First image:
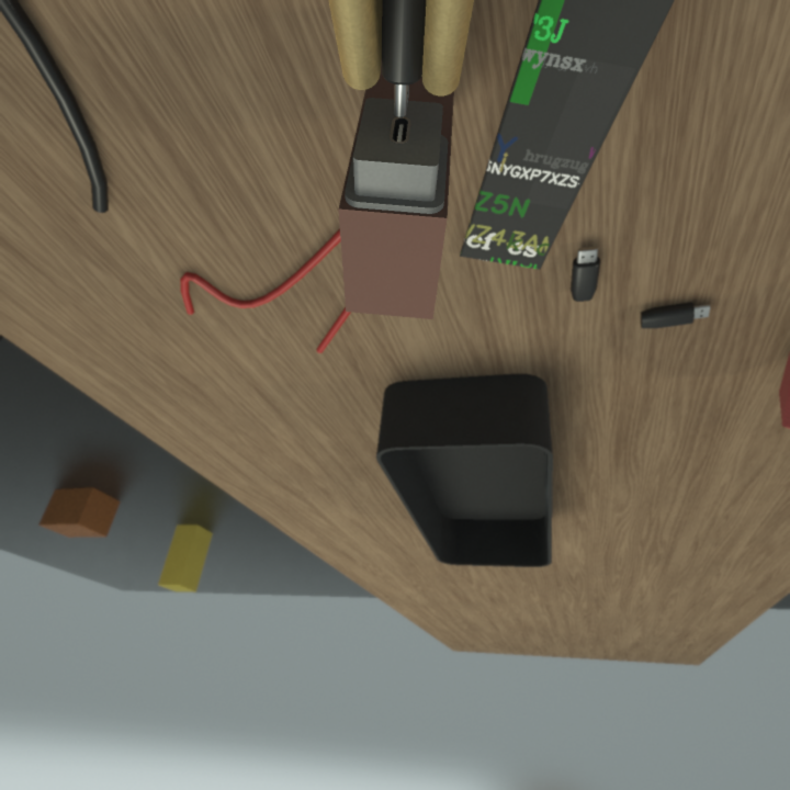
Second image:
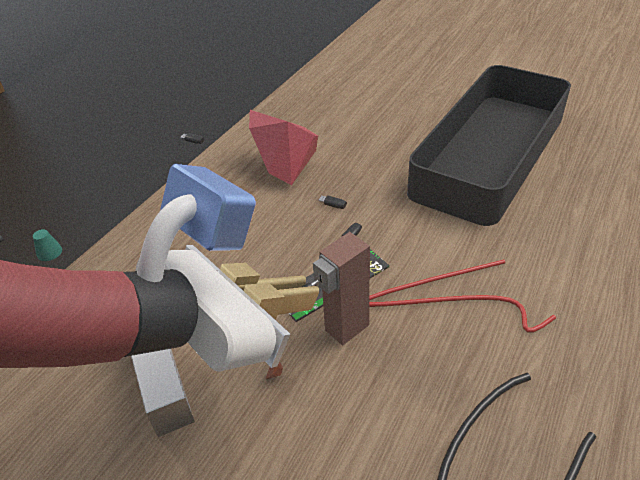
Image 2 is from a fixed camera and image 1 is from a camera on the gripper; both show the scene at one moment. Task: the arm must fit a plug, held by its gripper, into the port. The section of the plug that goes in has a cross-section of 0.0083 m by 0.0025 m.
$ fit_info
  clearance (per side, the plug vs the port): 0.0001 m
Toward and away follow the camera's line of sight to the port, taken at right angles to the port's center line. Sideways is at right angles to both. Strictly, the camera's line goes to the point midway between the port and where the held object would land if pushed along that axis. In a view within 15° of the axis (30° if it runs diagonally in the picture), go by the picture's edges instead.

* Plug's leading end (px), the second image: [318, 283]
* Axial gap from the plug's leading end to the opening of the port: 3.0 mm
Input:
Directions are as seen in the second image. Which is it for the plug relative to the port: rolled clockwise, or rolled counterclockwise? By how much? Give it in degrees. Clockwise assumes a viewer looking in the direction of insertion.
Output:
0.5° counterclockwise
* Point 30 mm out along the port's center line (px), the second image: [289, 299]
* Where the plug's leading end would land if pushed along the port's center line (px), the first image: [400, 121]
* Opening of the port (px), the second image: [320, 278]
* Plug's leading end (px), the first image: [401, 106]
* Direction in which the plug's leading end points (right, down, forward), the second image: [0.74, -0.48, 0.46]
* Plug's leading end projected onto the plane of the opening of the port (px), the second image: [321, 281]
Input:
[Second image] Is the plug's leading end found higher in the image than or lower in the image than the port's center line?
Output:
Lower
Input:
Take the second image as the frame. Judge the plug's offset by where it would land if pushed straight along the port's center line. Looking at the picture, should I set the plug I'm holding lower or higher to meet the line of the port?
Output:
higher
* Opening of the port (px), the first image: [400, 130]
